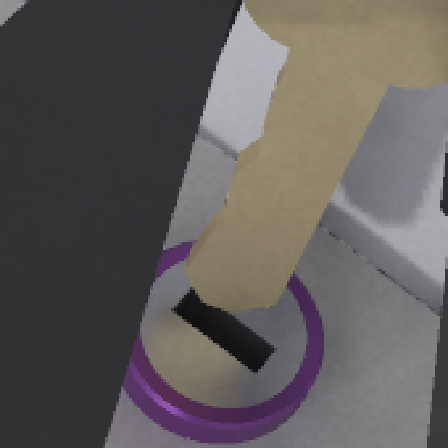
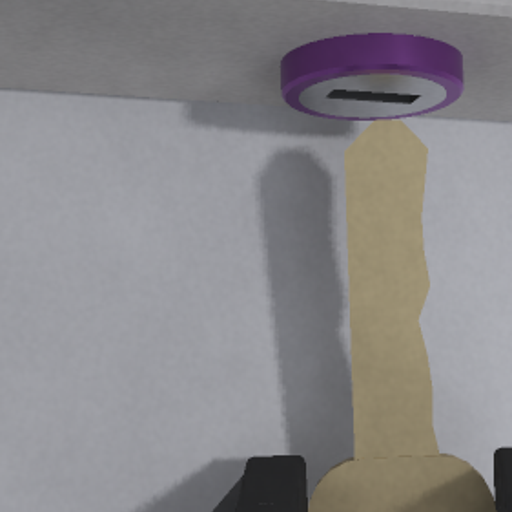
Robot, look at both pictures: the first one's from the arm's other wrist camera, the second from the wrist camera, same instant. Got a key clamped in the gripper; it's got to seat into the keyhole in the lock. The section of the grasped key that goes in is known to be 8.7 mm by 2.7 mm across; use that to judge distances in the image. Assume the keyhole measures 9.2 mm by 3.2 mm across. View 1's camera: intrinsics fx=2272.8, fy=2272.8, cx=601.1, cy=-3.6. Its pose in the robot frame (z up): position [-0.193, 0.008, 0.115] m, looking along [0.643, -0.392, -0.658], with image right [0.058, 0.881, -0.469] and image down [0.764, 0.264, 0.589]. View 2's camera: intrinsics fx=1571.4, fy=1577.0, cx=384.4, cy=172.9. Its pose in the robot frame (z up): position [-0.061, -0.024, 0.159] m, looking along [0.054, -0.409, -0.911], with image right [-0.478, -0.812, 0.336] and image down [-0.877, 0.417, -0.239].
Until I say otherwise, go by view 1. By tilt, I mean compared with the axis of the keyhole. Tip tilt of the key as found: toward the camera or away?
As found, the tip is tilted 9° toward the camera.

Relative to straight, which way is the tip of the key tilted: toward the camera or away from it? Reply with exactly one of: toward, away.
toward

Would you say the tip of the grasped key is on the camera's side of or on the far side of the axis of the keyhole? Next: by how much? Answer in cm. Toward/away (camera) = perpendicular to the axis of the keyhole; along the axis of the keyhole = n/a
far side, 0.16 cm

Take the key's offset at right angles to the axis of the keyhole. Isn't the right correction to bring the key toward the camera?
Yes

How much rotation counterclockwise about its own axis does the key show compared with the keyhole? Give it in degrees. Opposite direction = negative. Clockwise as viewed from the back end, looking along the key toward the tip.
20

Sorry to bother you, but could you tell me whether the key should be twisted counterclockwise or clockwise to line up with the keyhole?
Clockwise

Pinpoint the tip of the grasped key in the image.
(221, 295)

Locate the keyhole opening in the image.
(224, 329)

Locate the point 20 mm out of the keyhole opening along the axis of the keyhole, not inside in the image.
(284, 221)

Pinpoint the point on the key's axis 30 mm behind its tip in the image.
(329, 74)

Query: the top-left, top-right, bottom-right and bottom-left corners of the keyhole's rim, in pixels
(193, 286), (276, 349), (255, 374), (171, 310)

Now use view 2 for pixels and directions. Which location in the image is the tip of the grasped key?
(387, 121)

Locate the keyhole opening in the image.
(372, 96)

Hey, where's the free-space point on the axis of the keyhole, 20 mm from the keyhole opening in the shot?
(379, 295)

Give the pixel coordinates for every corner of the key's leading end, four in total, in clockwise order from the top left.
(373, 120), (400, 119), (400, 122), (374, 123)

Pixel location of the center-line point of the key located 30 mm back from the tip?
(398, 424)

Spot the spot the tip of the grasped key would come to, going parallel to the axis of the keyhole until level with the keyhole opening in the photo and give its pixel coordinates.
(386, 101)

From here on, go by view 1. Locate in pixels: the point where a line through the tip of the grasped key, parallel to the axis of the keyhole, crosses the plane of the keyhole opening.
(215, 306)

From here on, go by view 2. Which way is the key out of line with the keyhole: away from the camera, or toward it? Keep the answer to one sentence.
It is out of line away from the camera.
